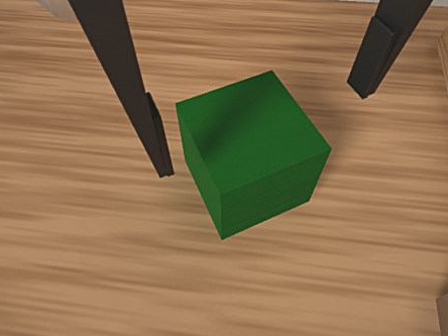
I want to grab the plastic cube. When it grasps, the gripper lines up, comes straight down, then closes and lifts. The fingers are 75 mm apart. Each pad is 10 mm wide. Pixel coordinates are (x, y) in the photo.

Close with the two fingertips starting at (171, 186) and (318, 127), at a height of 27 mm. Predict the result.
It's held firmly, and lifts cleanly.
